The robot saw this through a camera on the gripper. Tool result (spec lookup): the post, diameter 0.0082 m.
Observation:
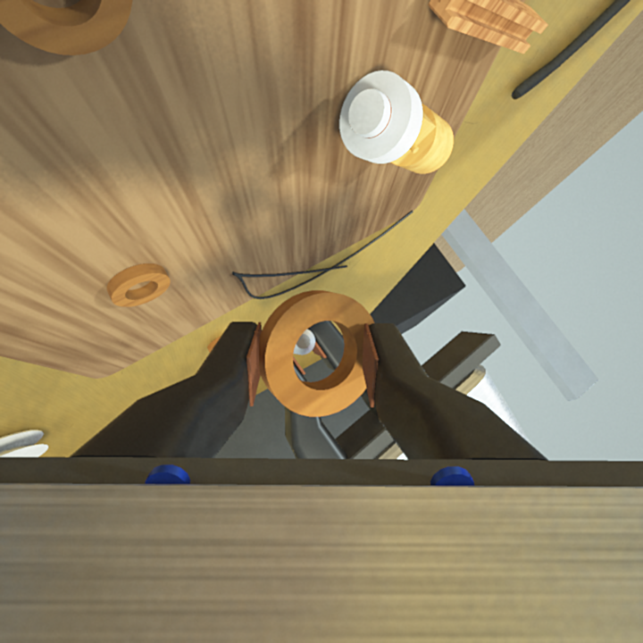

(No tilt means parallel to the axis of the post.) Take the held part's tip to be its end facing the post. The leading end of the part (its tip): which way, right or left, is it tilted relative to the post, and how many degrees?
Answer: Left, 13°
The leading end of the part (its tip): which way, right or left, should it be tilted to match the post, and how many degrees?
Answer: Right, 13°
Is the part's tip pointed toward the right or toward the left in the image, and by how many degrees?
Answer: Toward the left, 13°
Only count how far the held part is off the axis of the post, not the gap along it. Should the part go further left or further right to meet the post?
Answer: left
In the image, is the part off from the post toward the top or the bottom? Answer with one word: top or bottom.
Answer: bottom
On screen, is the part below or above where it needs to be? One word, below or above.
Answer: below
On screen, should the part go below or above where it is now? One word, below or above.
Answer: above
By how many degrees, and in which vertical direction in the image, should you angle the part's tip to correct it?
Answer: 12° down
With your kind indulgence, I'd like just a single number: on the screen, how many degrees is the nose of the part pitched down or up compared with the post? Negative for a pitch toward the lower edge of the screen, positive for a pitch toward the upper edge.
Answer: +12°
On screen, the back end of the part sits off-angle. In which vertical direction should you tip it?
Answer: Up
